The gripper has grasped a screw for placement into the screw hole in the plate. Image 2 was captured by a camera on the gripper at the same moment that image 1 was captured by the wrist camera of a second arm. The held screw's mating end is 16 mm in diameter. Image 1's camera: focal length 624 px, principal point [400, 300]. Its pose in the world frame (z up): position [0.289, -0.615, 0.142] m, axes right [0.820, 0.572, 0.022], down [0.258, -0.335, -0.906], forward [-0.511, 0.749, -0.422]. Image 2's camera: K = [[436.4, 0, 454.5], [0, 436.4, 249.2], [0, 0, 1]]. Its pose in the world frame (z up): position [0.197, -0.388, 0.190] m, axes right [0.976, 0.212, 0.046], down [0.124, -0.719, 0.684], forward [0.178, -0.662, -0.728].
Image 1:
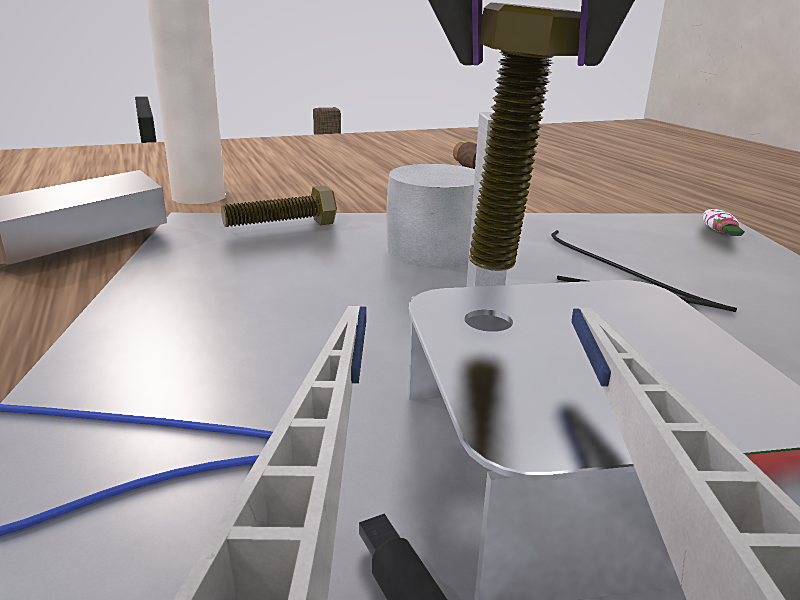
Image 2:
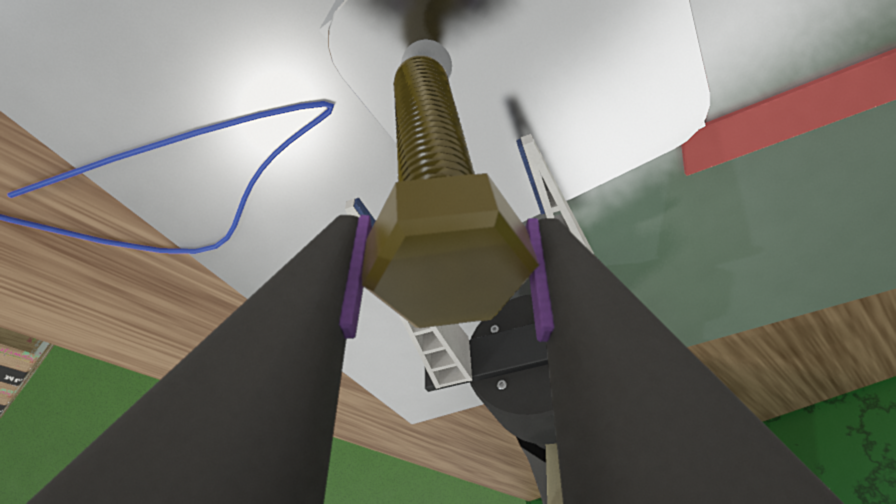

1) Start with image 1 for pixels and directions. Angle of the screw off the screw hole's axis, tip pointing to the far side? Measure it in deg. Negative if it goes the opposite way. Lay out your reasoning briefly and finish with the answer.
If it were straight, the screw would be seen about 69° from end-on
It's seen about 68° from end-on
Its rear end leans 69 - 68 = 1° to the near side, so its tip points to the far side
Answer: 1

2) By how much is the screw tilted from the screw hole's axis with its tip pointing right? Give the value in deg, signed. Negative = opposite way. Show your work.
Tip at [491, 261]
50 mm back along its center line: [517, 107]
If it were straight, that would be at [505, 105]
The difference has a component of 12.3 px right
At about 3.4 px/mm, that's 12.3 / 3.4 = 3.6 mm
Its rear end leans asin(3.6 / 50) = 4° that way, so its tip points left
Answer: -4

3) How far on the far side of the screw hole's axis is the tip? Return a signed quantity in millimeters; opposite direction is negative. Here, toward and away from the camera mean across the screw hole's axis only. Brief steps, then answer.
Image 1: tip at [491, 261], screw hole at [488, 320]
Image 2: tip at [420, 82], screw hole at [426, 66]
Let g be the gap along the axis, d the offset away from image 1's camera, and s the offset to the right in image 1
s ≈ -0.7 mm
In image 1 it looks 19.5 mm out along the axis: 0.9 g + 0.44 d = 19.5
In image 2 it looks 4.2 mm out along the axis: 0.35 g - 0.9 d - 0.26 s = 4.2
Solving: g = 20.0 mm, d = 3.3 mm
Answer: 3.3
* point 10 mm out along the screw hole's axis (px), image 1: [491, 293]
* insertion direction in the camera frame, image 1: [-0.02, 0.91, 0.42]
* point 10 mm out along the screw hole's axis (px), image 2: [426, 79]
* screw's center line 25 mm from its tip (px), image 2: [427, 124]
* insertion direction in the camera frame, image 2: [-0.05, -0.68, 0.73]
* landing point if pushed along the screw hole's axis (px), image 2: [421, 56]
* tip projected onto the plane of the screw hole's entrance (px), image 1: [486, 315]

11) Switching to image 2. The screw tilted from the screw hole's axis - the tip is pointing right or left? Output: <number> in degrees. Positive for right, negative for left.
-4

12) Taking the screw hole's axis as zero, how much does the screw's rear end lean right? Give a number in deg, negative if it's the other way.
4
